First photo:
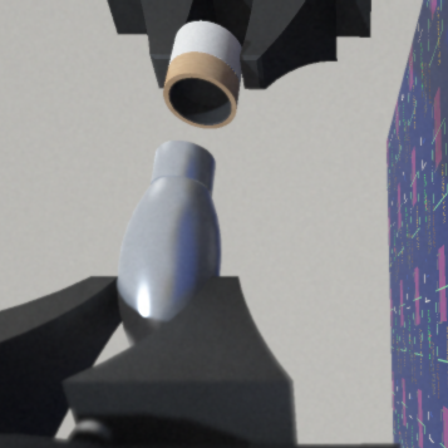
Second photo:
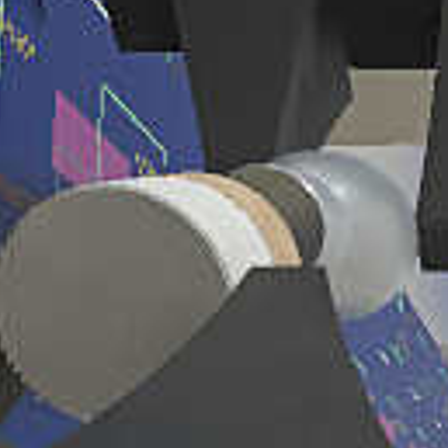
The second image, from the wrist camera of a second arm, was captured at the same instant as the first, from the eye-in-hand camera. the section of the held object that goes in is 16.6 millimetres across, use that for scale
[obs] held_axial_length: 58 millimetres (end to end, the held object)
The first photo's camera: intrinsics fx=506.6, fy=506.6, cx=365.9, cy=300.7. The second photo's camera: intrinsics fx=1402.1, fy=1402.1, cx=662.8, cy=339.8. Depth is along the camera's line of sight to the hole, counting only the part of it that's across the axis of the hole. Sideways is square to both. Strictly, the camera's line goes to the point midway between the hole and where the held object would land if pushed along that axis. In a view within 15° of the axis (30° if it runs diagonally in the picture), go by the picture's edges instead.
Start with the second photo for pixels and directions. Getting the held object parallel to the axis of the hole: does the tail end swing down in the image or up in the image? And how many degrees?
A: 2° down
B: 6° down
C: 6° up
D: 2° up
C
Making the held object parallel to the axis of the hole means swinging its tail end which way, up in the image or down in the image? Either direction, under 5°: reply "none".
up
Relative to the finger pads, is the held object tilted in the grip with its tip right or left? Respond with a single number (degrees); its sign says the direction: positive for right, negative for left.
-1
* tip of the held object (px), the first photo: (186, 157)
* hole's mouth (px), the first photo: (200, 102)
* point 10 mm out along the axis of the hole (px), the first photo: (196, 126)
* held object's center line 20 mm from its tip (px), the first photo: (178, 218)
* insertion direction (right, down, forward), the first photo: [-0.01, -0.90, 0.44]
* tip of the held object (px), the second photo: (261, 230)
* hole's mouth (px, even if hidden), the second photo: (198, 276)
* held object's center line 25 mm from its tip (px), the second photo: (313, 235)
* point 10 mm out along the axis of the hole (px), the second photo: (226, 266)
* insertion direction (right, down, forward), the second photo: [0.00, 0.16, -0.99]
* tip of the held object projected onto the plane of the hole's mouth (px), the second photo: (195, 250)
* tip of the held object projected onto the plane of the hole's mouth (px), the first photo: (198, 95)
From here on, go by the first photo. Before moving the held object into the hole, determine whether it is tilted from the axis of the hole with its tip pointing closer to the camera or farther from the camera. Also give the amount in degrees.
6° closer
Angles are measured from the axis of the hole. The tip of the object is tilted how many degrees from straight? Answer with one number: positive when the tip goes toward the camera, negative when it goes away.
+6°
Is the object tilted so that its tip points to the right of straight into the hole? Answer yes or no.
no
